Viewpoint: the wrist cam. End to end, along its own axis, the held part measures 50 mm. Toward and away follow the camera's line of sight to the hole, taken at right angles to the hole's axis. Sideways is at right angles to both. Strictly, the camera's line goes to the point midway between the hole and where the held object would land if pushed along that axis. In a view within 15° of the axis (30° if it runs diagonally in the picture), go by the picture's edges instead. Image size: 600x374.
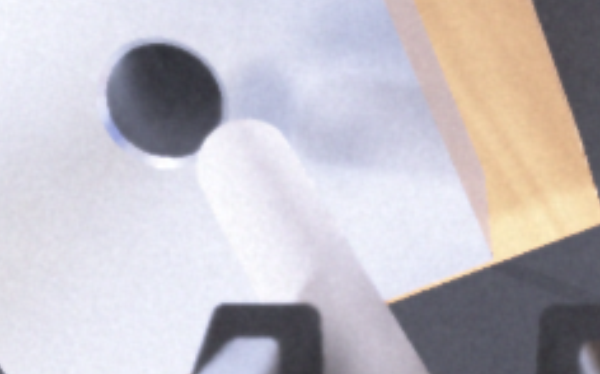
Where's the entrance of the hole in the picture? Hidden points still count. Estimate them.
(163, 104)

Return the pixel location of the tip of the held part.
(239, 156)

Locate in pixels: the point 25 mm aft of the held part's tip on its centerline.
(345, 344)

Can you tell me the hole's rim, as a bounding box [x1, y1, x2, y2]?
[104, 45, 221, 161]

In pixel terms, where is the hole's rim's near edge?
(187, 54)

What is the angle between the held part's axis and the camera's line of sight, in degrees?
39 degrees

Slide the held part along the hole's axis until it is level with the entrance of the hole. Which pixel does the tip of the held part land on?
(250, 128)

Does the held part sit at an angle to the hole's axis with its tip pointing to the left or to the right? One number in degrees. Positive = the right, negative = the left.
-30

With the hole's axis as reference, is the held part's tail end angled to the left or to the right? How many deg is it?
Right, 30 degrees

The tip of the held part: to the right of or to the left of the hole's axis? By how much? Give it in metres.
Right, 0.0080 m

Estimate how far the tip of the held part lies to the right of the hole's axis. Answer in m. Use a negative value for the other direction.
0.0080

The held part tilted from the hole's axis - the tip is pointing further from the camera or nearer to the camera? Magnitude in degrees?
Nearer, 1 degree
